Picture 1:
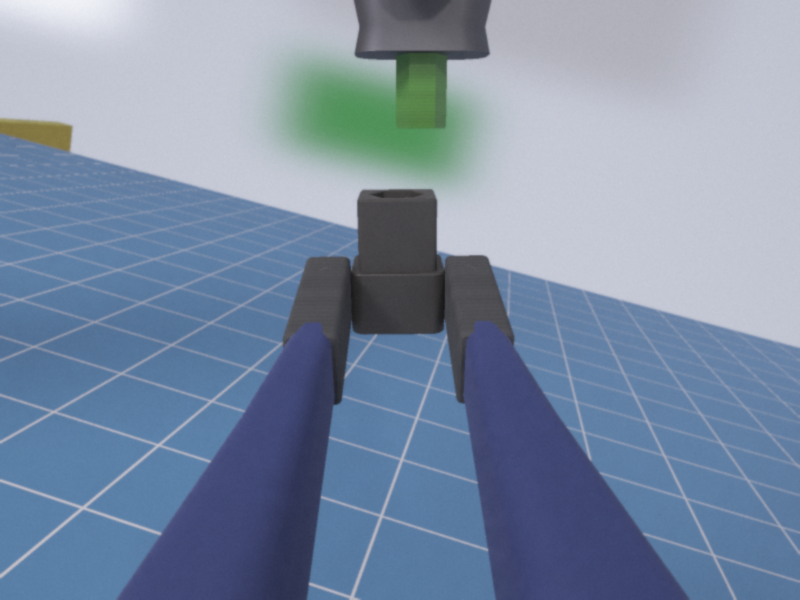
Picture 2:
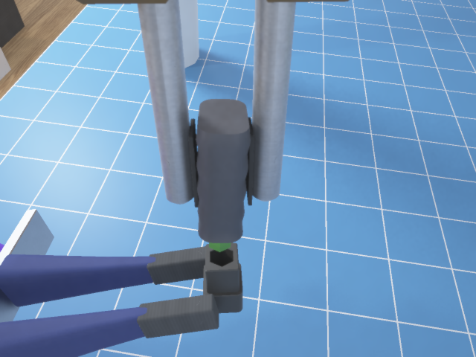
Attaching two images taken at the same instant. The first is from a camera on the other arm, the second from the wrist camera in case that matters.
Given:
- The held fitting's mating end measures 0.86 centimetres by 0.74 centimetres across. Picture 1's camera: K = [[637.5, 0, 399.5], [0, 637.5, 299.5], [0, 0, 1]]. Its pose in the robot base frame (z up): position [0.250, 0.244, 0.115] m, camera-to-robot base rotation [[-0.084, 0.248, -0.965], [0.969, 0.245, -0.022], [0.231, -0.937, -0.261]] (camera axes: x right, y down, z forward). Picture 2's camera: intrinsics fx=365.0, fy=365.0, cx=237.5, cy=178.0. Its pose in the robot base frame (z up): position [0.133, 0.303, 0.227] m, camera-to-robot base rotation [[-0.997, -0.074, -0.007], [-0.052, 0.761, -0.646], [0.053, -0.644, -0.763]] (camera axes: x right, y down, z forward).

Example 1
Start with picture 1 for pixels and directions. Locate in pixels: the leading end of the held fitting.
(421, 128)
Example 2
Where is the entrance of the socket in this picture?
(397, 193)
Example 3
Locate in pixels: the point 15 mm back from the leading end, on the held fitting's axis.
(421, 34)
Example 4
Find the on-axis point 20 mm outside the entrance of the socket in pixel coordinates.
(395, 75)
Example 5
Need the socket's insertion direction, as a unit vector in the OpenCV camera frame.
[0.01, 0.95, 0.31]
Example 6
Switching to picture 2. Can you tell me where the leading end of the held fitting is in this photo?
(219, 243)
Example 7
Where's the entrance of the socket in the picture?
(221, 256)
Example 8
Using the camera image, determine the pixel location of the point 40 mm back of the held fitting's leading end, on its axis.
(222, 144)
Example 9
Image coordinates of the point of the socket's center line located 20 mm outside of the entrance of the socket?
(220, 216)
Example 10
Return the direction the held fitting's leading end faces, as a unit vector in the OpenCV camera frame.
[-0.05, 0.80, 0.59]
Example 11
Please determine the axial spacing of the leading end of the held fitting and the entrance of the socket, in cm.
1.13 cm
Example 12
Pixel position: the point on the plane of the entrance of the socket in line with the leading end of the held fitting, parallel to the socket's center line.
(220, 264)
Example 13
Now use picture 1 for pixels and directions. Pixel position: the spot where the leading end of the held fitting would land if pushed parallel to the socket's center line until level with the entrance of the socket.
(420, 194)
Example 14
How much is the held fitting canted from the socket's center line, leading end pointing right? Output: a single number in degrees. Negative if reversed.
0
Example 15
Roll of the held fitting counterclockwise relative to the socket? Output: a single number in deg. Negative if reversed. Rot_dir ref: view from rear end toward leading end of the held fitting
0
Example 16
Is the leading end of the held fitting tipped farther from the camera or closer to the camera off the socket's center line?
Closer
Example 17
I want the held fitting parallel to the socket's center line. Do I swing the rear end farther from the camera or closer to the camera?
Closer
